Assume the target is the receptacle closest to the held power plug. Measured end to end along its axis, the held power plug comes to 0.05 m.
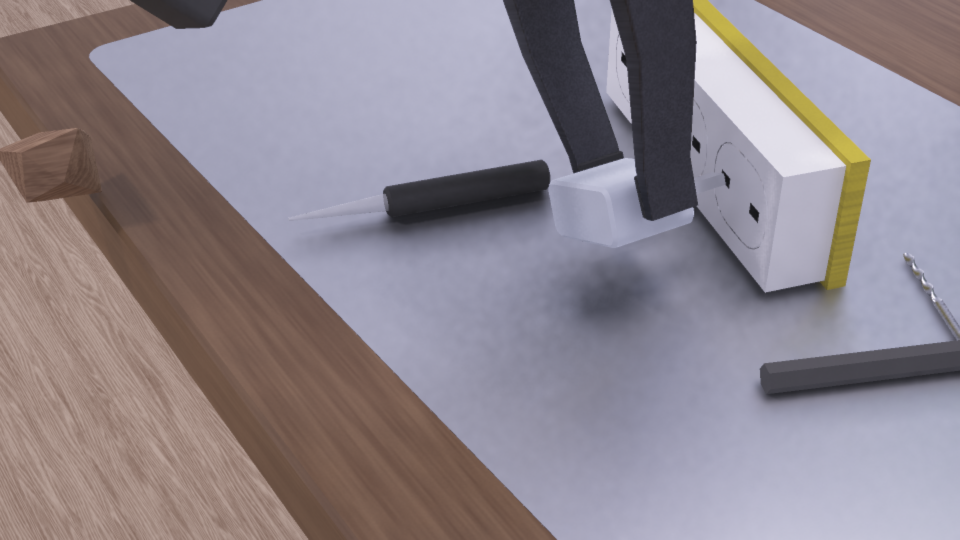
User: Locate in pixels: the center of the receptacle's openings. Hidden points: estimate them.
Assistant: [739, 195]
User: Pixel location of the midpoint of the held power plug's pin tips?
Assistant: [701, 175]
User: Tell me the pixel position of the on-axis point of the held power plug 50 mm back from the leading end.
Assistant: [580, 213]
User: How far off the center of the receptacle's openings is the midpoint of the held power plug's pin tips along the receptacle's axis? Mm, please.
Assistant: 9.6 mm
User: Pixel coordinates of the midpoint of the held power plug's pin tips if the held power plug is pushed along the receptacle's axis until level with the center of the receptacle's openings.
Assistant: [726, 171]
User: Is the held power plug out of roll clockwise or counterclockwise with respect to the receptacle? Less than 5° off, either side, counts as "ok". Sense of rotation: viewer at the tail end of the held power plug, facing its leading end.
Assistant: Counterclockwise
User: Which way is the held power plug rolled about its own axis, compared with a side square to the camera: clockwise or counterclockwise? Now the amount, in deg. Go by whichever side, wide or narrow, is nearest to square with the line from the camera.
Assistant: Clockwise, 14°
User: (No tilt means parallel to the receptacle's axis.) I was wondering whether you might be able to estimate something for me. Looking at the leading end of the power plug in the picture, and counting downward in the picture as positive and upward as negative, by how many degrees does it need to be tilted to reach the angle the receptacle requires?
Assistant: +6°
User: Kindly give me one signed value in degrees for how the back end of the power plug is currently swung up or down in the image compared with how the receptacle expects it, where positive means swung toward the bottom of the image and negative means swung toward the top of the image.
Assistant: +6°
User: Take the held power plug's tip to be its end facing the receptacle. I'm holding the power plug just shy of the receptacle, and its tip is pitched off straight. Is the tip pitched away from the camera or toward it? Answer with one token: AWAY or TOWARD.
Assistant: AWAY
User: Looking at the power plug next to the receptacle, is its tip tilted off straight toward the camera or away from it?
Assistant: Its tip is tilted off away from the camera.
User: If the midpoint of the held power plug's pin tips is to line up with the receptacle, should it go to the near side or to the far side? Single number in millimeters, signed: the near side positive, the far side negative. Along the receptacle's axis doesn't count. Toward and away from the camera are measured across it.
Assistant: +7.4
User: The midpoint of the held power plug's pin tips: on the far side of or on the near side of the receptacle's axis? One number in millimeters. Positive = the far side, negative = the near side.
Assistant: +7.4
